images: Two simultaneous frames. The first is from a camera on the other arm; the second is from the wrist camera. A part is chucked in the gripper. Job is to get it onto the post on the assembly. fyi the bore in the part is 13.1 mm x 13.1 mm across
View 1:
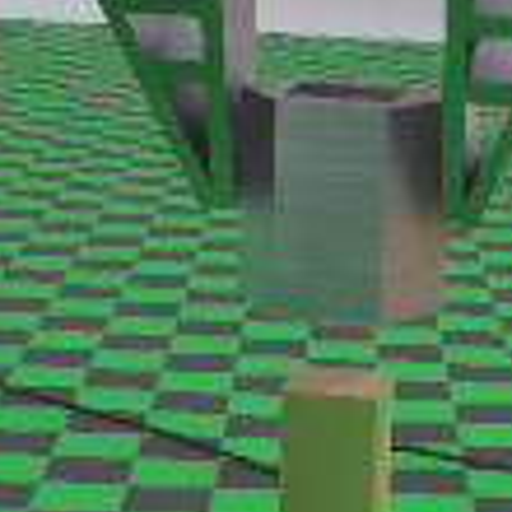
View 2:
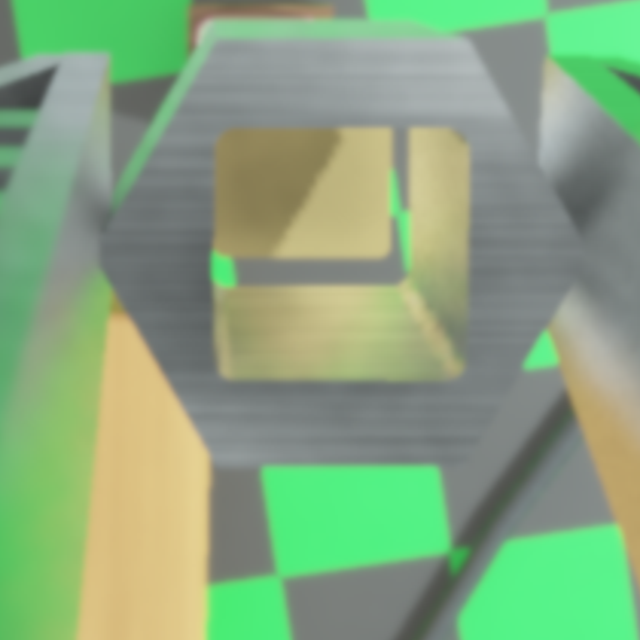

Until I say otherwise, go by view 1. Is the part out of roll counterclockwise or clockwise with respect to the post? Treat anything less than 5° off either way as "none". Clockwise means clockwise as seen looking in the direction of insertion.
none

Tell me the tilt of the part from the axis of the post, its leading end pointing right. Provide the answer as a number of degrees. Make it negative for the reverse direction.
0
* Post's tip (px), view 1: [338, 381]
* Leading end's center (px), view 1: [340, 303]
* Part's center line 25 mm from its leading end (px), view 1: [346, 97]
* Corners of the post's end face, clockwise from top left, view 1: [297, 364], [394, 372], [381, 398], [279, 390]
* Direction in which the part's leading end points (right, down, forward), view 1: [-0.06, 0.92, 0.39]
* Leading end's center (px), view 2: [310, 188]
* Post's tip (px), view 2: [301, 169]
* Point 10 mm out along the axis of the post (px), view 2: [310, 188]
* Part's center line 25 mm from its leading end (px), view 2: [340, 252]
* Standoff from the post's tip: 9.9 mm
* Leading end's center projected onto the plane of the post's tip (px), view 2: [301, 169]
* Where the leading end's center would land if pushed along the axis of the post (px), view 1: [338, 381]
